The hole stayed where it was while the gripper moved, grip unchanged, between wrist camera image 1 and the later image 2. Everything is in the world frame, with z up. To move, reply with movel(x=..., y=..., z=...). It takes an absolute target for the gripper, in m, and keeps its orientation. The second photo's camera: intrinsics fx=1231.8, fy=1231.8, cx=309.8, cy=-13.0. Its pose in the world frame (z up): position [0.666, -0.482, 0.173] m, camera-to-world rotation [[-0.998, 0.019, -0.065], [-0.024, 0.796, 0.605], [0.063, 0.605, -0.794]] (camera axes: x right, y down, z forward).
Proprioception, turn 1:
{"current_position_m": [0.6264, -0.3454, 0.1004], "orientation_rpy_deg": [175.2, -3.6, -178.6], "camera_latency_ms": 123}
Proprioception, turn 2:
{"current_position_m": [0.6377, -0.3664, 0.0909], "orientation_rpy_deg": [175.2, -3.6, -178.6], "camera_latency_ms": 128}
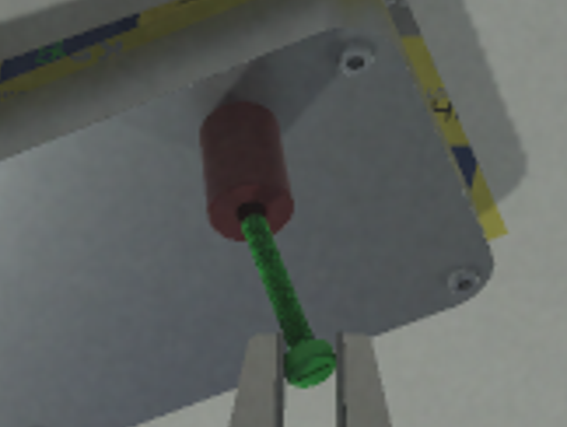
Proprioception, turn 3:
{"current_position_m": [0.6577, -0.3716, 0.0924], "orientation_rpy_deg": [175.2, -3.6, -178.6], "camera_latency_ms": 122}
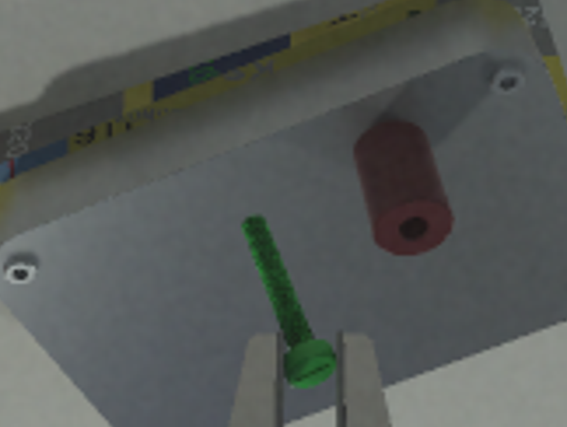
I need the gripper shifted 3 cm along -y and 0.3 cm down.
movel(x=0.6577, y=-0.4016, z=0.0894)
